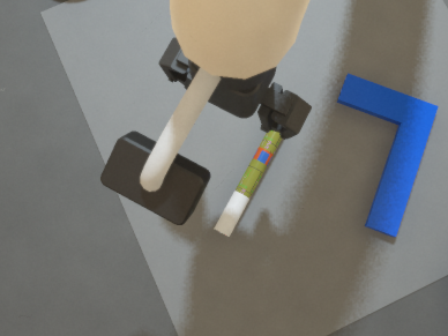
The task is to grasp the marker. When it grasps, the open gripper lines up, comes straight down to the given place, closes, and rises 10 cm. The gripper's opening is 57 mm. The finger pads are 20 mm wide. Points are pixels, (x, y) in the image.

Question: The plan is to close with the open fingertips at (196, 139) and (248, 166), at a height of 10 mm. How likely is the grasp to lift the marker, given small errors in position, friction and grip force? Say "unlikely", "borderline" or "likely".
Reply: unlikely
